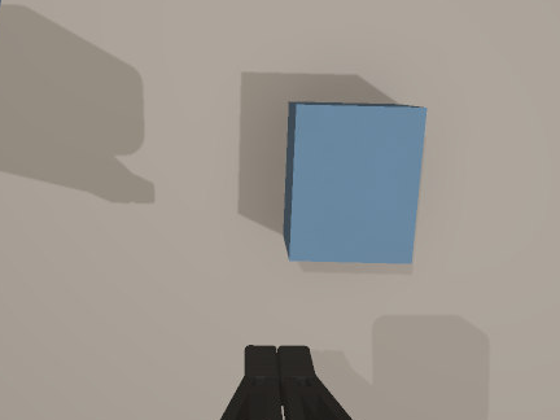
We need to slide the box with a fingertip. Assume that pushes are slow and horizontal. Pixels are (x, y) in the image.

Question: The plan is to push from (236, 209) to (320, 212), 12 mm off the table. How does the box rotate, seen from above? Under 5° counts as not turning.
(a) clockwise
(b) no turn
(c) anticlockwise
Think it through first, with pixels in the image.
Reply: In the image, it goes mostly right.
The center of mass is at (347, 178). Projected to the push's height, it's at (344, 175).
The push's line passes below the center of mass.
Pushing right, below the center of mass, turns it counterclockwise.
Answer: c
